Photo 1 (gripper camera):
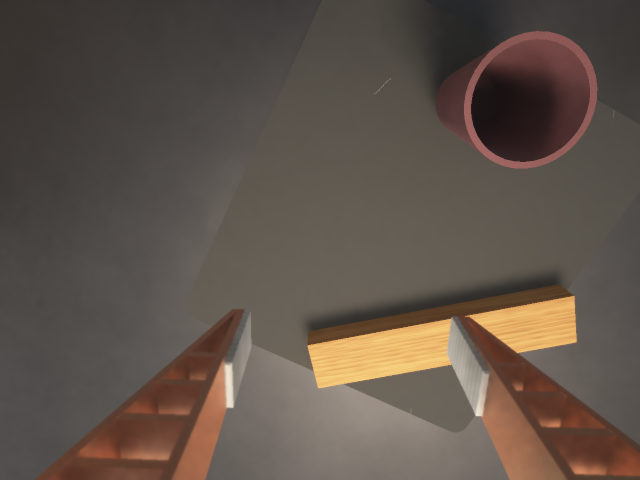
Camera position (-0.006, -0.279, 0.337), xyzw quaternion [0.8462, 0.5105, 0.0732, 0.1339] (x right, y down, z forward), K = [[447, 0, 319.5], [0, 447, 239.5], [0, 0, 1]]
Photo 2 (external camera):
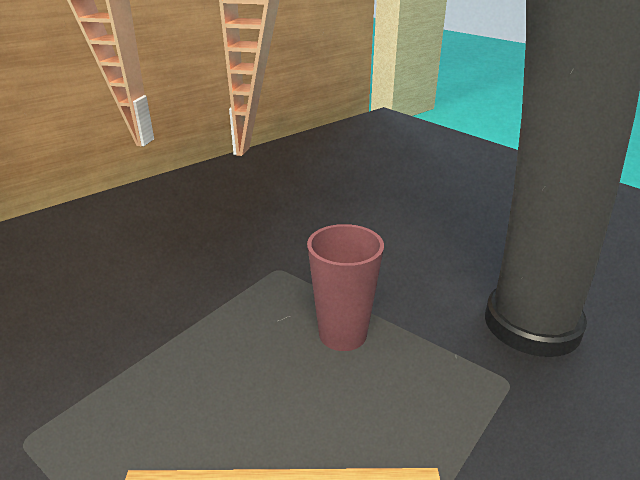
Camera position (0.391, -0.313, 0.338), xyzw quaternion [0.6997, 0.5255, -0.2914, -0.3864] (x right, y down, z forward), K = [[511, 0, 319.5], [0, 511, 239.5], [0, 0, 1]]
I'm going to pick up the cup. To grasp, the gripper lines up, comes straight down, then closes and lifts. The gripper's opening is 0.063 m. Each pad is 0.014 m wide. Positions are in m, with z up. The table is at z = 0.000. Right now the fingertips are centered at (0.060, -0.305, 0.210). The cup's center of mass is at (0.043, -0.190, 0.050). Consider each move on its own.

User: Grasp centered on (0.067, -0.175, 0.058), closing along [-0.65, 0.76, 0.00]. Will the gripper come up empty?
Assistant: Yes.

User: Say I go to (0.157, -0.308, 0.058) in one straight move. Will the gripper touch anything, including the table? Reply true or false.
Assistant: false
